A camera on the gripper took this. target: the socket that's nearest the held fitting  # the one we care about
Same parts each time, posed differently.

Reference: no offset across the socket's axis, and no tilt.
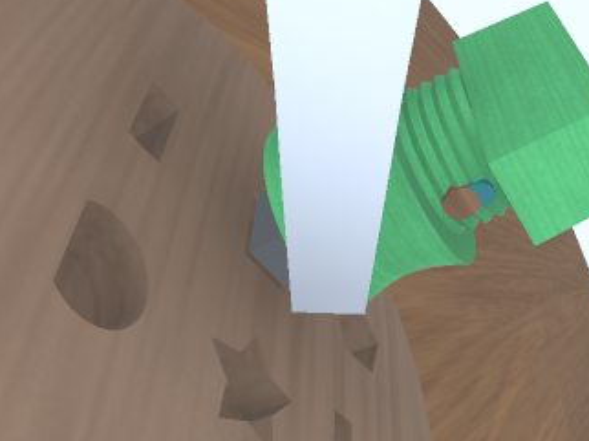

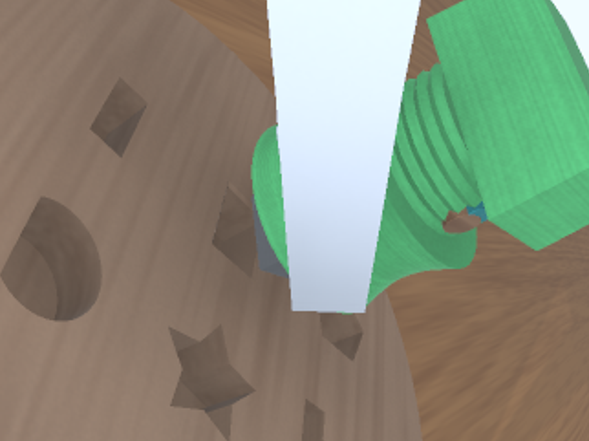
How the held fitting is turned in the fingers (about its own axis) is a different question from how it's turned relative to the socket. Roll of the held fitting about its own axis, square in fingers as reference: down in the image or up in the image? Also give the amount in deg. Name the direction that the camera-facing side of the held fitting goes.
Down, 23°
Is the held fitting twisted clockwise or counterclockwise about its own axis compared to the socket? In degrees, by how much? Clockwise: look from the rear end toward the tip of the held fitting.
Counterclockwise, 23°
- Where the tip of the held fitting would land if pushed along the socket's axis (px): (258, 247)
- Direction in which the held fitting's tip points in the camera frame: [-0.78, 0.39, 0.49]

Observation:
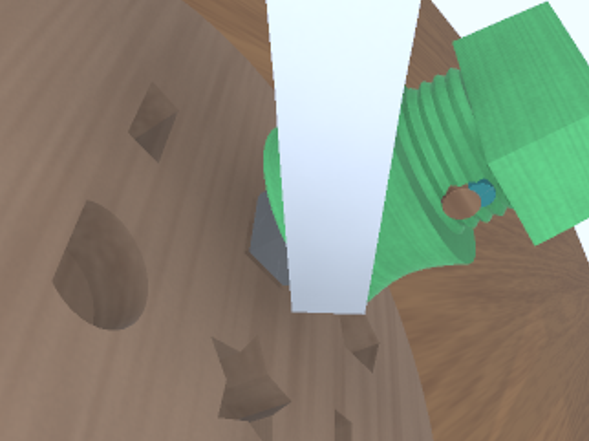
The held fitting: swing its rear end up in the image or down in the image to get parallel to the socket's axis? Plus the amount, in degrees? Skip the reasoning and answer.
0°
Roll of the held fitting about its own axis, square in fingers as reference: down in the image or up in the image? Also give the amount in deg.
0°
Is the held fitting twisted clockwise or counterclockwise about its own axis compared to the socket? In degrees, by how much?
0°
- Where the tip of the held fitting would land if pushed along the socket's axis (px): (269, 240)
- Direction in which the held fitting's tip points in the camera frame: [-0.84, 0.40, 0.36]

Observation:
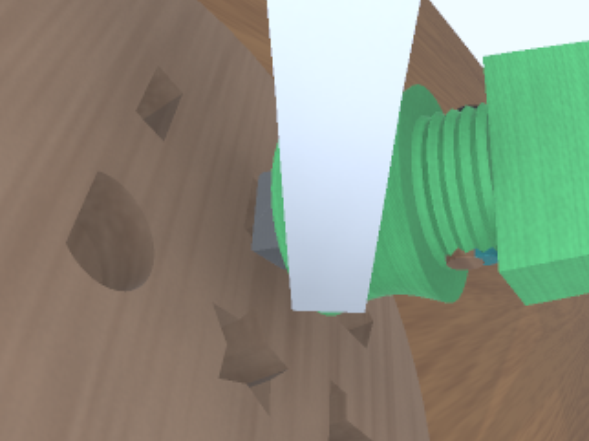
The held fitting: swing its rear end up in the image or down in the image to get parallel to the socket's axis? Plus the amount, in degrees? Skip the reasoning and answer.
Up, 14°
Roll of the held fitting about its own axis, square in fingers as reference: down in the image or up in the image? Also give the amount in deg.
Down, 22°
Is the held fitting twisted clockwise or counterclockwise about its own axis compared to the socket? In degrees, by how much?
Counterclockwise, 21°
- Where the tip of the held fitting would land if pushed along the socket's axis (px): (260, 227)
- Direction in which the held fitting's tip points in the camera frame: [-0.89, 0.15, 0.43]

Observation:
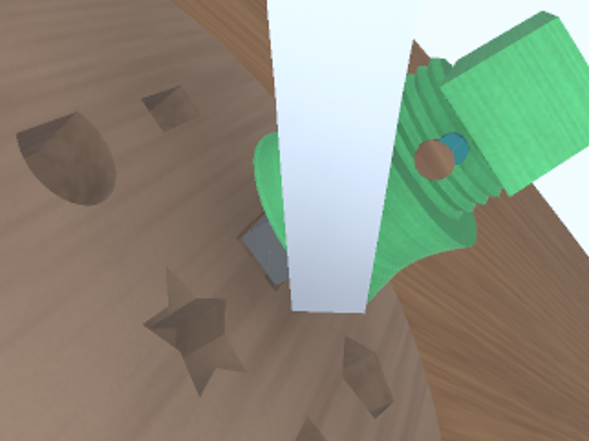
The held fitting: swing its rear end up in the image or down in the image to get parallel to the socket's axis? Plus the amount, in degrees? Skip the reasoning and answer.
0°
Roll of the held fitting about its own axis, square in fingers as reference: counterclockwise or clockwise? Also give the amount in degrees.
Clockwise, 25°
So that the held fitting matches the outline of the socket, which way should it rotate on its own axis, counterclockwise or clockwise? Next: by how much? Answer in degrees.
0°
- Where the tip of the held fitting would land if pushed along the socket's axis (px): (271, 246)
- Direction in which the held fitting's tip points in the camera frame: [-0.79, 0.48, 0.38]

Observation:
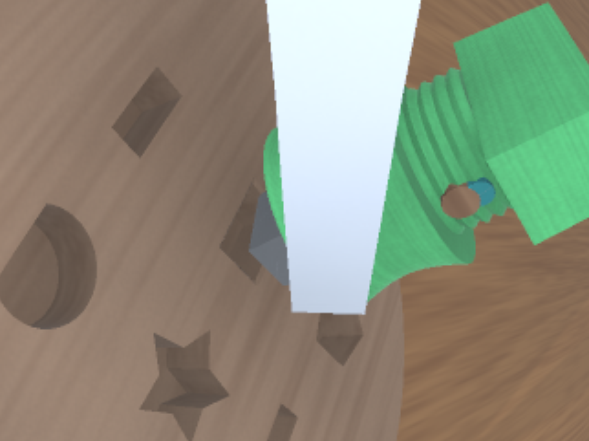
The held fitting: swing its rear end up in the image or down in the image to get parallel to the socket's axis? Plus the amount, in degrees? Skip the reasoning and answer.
Down, 15°
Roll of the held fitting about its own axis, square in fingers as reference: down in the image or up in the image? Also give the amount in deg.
Up, 1°
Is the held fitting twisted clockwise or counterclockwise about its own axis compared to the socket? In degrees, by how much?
Clockwise, 1°
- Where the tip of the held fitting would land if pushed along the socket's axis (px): (255, 242)
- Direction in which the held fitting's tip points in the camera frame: [-0.84, 0.40, 0.36]
